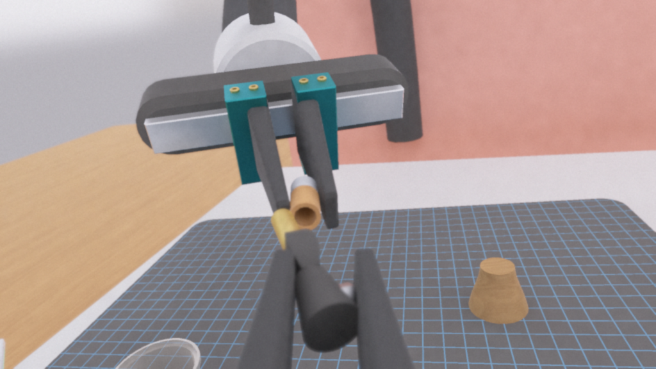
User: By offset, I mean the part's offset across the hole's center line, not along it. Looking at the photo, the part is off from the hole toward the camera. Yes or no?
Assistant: Yes
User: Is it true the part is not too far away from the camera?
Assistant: Yes
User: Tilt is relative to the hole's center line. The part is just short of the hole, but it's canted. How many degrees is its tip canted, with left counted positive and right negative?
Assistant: +16°
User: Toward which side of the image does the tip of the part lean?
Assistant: Left
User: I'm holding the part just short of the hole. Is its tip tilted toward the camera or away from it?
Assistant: Toward the camera.
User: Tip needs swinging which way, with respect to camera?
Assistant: Away from the camera.
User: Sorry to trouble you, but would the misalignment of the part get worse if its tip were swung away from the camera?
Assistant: No
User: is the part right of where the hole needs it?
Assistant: no
